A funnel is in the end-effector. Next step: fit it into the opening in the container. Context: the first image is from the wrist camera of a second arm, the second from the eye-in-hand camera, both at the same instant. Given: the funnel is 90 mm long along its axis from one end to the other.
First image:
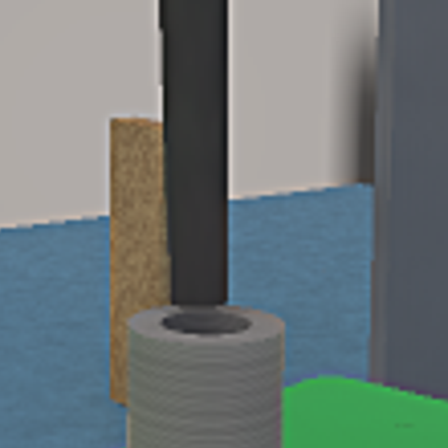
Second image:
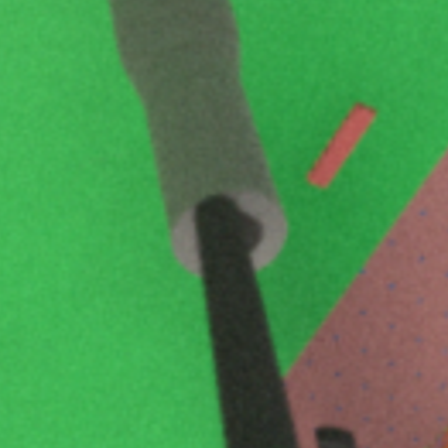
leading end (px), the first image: (199, 302)
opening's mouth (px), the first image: (206, 323)
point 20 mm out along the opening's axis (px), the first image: (208, 120)
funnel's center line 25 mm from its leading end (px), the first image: (194, 56)
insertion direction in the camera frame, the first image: [-0.01, 0.99, 0.12]
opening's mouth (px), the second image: (229, 237)
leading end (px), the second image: (216, 213)
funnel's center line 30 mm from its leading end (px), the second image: (248, 377)
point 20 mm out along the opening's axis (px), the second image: (259, 348)
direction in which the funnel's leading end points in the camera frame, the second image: [-0.14, -0.65, 0.75]
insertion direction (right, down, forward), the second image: [-0.19, -0.70, 0.68]
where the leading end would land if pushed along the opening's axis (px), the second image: (215, 210)
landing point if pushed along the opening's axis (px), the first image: (199, 309)
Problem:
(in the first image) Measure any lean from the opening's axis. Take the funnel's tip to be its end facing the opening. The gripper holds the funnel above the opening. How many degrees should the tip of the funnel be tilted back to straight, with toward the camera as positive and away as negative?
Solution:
-5°
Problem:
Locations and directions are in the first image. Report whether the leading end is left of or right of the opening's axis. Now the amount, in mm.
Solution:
left, 0.7 mm
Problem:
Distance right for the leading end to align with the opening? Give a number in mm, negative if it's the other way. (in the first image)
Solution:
0.7
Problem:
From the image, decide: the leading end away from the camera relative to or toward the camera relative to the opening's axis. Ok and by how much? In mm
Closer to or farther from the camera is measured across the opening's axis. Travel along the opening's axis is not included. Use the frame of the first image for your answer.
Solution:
away, 5.2 mm
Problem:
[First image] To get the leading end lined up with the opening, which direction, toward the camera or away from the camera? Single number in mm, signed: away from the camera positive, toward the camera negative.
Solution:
-5.2
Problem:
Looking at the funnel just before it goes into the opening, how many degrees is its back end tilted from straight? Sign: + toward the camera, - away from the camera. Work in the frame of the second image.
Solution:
+5°
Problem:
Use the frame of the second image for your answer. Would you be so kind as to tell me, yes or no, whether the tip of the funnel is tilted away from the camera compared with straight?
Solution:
Yes
